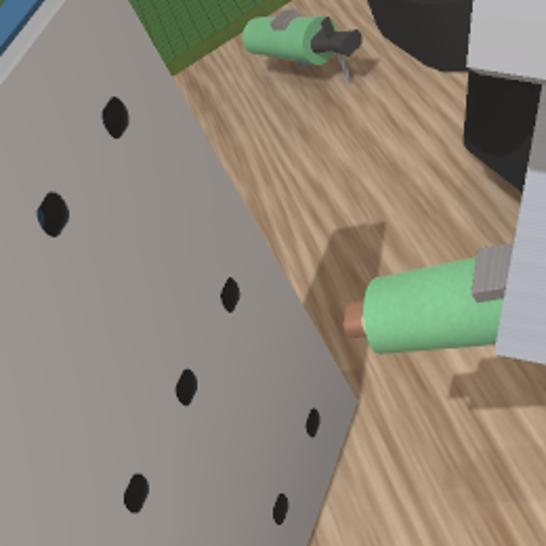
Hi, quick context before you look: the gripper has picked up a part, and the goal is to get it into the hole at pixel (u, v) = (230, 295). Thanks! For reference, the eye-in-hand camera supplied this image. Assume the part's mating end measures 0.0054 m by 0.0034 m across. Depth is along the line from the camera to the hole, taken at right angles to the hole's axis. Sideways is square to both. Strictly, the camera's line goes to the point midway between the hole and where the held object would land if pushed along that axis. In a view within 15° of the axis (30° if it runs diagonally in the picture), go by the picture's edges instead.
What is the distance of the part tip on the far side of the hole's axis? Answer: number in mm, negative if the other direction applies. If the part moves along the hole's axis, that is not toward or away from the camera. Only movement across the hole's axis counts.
-5
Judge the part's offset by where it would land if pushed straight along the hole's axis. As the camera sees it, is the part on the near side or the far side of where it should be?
the near side
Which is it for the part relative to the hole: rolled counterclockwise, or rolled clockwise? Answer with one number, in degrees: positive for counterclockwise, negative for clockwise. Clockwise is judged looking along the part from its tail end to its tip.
+15
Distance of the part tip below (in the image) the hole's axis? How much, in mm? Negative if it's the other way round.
+7
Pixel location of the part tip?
(350, 320)
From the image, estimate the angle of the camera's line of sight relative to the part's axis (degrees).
62°
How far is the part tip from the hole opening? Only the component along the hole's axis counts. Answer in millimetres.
23 mm
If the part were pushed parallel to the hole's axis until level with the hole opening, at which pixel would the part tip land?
(221, 340)
